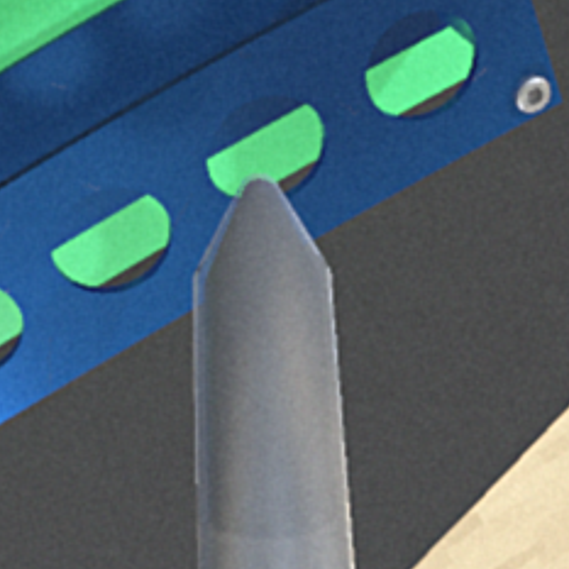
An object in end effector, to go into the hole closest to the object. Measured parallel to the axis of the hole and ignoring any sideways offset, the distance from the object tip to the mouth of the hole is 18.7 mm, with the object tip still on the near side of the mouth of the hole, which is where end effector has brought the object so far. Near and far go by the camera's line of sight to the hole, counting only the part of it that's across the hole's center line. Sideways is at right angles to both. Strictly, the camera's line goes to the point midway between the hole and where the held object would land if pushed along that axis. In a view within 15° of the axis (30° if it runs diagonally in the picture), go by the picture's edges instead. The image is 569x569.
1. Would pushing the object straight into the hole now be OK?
Not yet. Tilt the object's back end 23° right and 14° to the near side, pivoting on its tip. Shift the object 3.8 mm right and 8.2 mm to the far side. Then guide it straight in.
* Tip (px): (258, 182)
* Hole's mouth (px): (267, 152)
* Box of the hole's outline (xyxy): [208, 96, 326, 205]
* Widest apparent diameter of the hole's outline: 124 px
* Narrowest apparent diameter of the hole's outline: 103 px
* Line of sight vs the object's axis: 52°
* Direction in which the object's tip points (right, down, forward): [-0.07, -0.88, 0.46]
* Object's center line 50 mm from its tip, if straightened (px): (388, 395)
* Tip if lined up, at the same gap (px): (304, 207)
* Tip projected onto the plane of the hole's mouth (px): (225, 128)
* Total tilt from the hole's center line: 27°
